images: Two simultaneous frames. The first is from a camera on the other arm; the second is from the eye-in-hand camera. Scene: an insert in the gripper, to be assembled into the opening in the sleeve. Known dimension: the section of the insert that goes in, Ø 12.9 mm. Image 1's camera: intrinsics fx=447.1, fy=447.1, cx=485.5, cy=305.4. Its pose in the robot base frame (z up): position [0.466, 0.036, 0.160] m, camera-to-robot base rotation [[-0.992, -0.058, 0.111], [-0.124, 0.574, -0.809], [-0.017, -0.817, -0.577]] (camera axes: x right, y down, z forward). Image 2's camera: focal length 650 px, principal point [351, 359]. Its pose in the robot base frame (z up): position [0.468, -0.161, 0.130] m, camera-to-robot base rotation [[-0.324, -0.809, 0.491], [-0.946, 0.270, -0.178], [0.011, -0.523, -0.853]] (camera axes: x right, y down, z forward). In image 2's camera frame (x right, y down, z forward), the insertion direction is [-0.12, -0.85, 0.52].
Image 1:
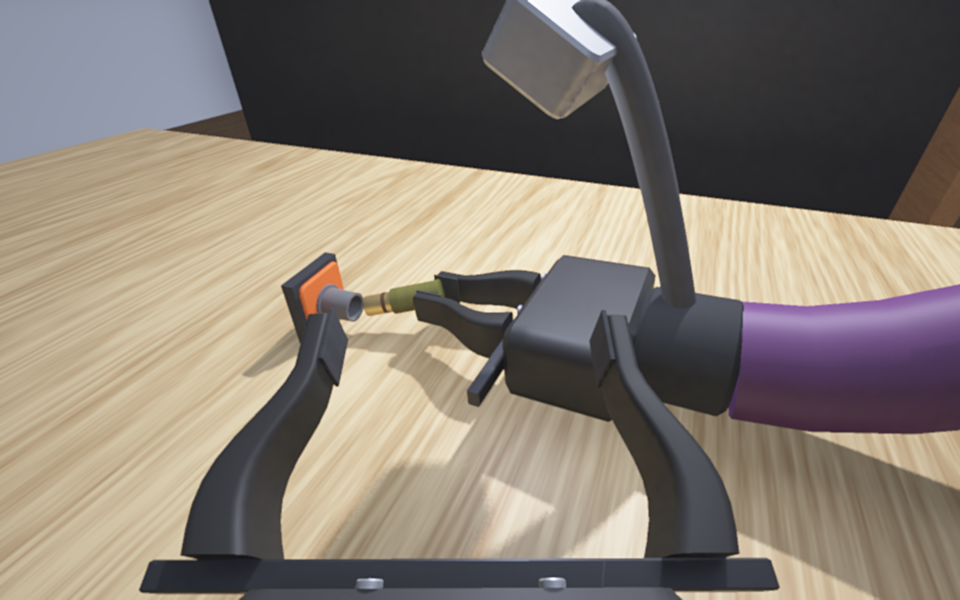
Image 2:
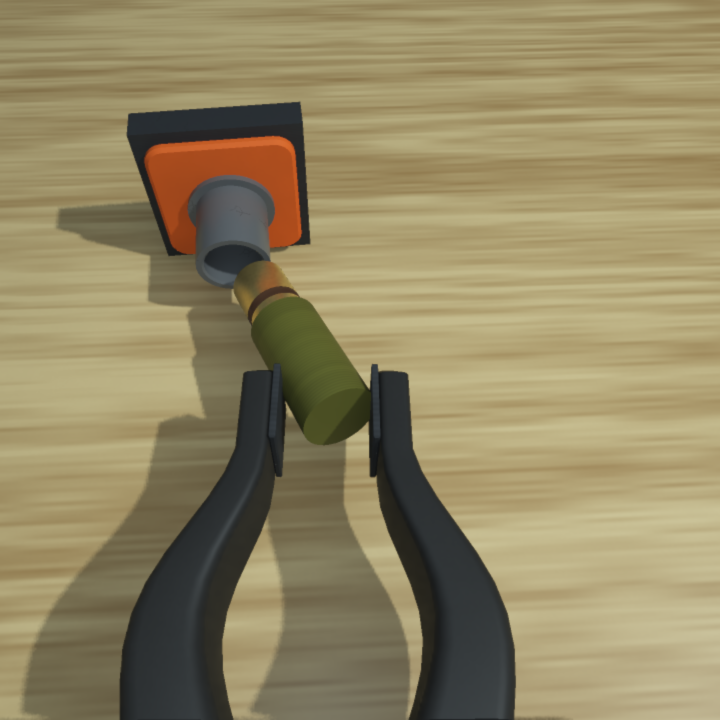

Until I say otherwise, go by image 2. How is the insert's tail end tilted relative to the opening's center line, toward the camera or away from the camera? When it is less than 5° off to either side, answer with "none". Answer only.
toward
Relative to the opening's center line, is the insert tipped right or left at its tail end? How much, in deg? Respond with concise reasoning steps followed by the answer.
Leading end at [258, 282]
30 mm back along its center line: [307, 363]
If it were straight, that would be at [264, 390]
The difference has a component of 42.9 px right
At about 4.68 px/mm, that's 42.9 / 4.68 = 9.2 mm
Its tail end leans asin(9.2 / 30) = 18° that way, so its leading end points left
Final answer: right, 18°
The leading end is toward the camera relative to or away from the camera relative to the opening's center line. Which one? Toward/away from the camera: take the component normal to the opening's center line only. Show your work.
Image 2: leading end at [258, 282], opening at [233, 265]
Image 1: leading end at [367, 306], opening at [355, 307]
Let g be the gap along the axis, d the offset away from image 2's camera, and s the offset to the right in image 2
s ≈ 5.6 mm
In image 2 it looks 3.9 mm out along the axis: 0.76 g + 0.64 d - 0.01 s = 3.9
In image 1 it looks -2.0 mm across the axis (down is positive): 0.82 d - 0.57 s = -2.0
Solving: g = 4.0 mm, d = 1.5 mm
Final answer: away
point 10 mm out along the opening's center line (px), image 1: [370, 310]
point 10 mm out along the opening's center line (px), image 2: [234, 299]
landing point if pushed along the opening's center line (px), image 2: [257, 269]
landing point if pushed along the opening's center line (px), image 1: [361, 305]
